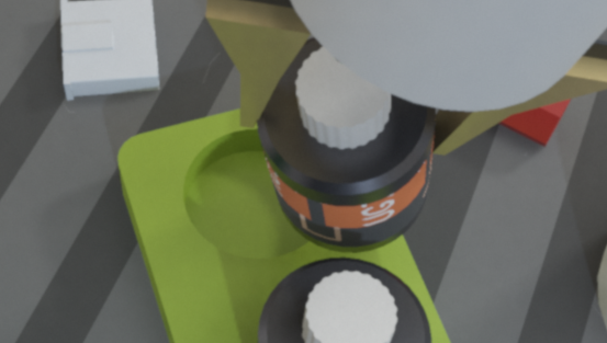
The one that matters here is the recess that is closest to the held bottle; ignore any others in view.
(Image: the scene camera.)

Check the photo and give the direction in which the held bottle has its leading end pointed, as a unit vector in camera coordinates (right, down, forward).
[0.08, 0.35, 0.93]
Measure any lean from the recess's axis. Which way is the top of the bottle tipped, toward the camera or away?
toward
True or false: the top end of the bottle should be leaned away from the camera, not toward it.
True
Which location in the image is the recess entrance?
[258, 191]
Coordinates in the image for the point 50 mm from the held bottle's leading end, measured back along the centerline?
[344, 106]
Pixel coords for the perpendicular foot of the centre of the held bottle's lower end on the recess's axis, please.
[260, 153]
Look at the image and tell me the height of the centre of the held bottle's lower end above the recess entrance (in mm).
21.1 mm
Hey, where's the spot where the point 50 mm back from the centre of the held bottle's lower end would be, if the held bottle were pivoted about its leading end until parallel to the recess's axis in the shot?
[375, 75]
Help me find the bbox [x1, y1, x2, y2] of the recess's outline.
[183, 129, 332, 258]
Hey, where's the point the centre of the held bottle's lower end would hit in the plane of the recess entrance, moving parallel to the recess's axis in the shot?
[344, 218]
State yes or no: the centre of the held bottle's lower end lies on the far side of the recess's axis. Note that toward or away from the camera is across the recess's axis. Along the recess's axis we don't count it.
no
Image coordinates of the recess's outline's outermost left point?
[184, 181]
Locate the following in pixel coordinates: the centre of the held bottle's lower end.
[351, 182]
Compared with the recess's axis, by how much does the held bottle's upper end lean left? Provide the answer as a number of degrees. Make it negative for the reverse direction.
7
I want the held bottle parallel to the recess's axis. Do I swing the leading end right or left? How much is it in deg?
left, 7 degrees
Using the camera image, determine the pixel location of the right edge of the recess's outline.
[331, 201]
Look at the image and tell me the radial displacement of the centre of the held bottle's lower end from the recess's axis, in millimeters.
26.4 mm
